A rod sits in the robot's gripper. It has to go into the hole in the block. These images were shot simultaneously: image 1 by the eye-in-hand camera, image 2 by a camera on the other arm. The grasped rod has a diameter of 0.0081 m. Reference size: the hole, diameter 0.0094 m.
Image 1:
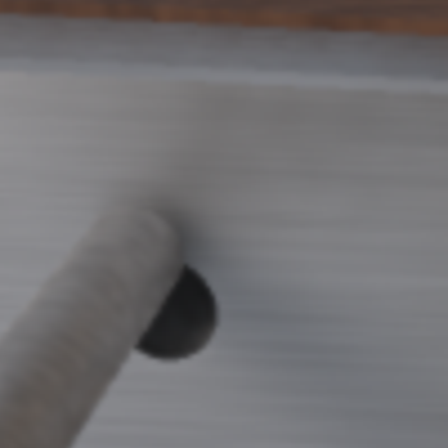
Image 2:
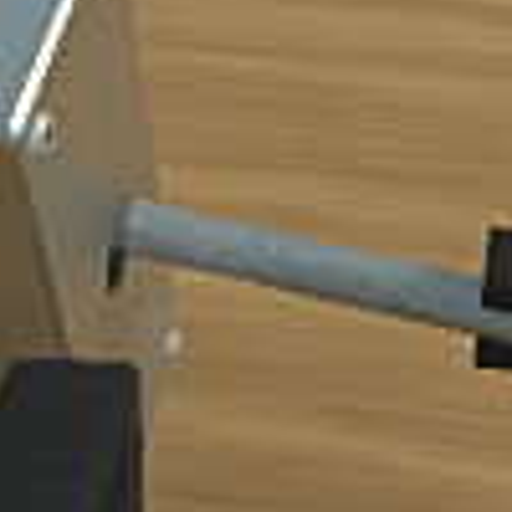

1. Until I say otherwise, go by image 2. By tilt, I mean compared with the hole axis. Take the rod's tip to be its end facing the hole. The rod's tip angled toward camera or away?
away

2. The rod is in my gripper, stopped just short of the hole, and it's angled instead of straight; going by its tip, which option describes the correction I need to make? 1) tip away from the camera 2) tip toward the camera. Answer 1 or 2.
2

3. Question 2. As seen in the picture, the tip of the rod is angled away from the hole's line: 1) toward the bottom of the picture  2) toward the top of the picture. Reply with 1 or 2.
2

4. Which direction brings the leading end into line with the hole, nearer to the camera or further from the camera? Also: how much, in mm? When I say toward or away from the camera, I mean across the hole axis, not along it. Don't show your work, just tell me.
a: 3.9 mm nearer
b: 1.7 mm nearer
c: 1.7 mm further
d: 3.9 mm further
b

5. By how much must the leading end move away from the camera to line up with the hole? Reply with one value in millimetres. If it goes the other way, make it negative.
-1.7

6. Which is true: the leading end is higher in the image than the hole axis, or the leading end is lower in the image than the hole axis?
Higher

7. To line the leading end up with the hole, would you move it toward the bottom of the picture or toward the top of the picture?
Down
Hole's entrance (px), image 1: (162, 309)
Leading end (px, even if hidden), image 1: (137, 249)
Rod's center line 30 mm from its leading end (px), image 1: (20, 411)
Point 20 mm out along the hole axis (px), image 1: (98, 402)
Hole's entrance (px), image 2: (116, 261)
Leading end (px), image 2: (128, 225)
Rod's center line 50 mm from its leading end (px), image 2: (466, 303)
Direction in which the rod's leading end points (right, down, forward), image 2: [-0.96, -0.24, 0.14]
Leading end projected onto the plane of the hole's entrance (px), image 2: (126, 225)
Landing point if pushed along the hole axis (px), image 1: (138, 248)

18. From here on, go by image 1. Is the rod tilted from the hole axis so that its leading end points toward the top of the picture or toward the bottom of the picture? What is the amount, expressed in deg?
Up, 3°

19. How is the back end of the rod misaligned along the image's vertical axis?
Tilted down
